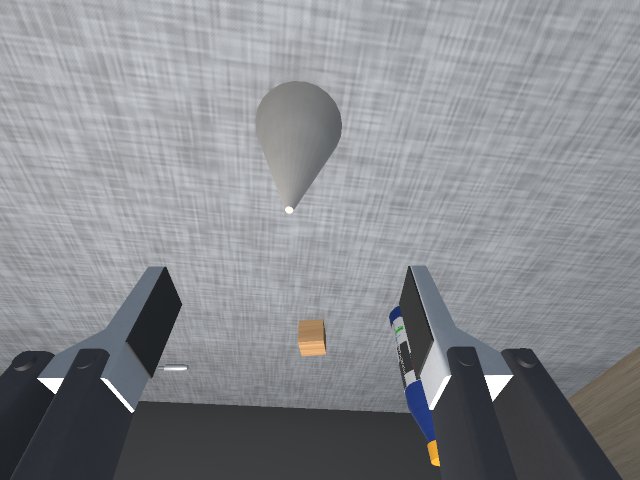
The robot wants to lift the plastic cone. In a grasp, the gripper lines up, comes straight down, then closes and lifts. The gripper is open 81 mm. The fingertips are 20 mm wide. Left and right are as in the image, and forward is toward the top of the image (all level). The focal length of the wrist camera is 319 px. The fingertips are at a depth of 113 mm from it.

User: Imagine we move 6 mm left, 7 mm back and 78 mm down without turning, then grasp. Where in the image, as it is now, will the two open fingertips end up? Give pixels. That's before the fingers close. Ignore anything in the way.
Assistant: (215, 189) and (361, 189)

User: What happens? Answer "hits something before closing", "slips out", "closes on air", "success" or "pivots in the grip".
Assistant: success
